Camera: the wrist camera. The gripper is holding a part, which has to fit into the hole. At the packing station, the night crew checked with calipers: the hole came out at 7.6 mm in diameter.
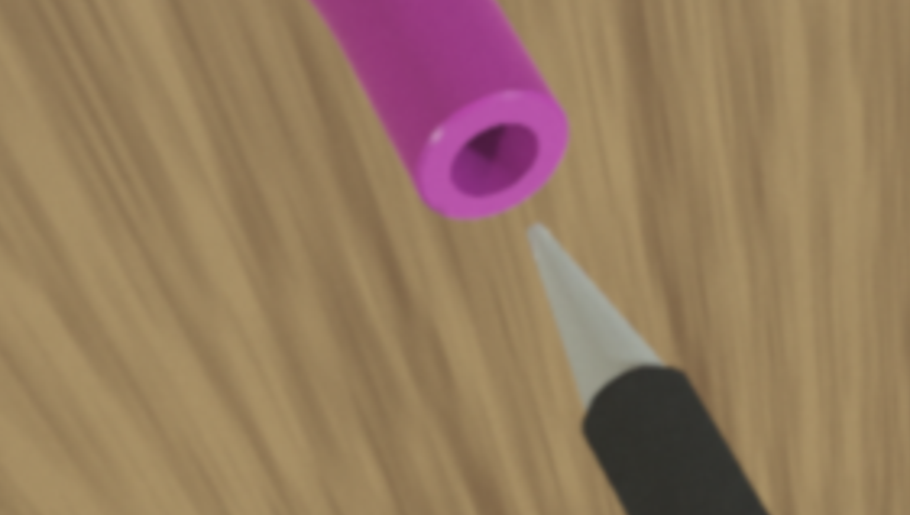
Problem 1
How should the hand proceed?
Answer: It's lined up and straight, so push it straight in.
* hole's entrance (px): (495, 160)
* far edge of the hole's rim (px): (510, 187)
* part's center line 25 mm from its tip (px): (683, 490)
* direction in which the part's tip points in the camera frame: [-0.41, -0.80, 0.44]
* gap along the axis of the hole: 0.008 m
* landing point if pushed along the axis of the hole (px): (495, 160)
